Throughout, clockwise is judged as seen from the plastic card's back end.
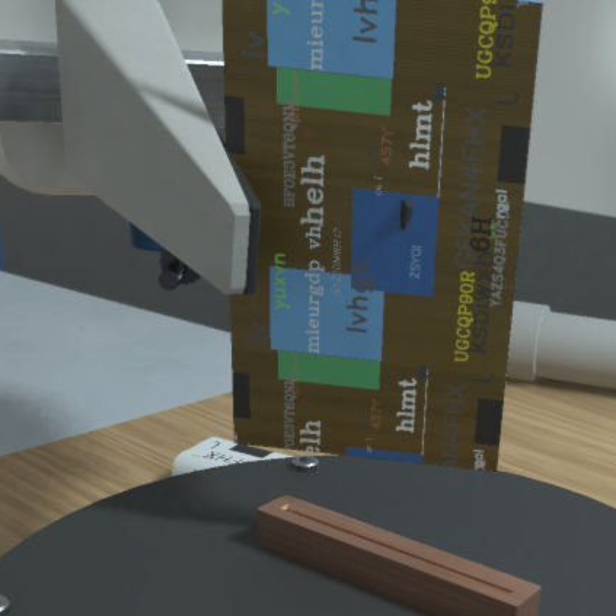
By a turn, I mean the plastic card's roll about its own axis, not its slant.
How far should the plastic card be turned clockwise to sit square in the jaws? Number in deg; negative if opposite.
-32
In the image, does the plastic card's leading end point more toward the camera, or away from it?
Away
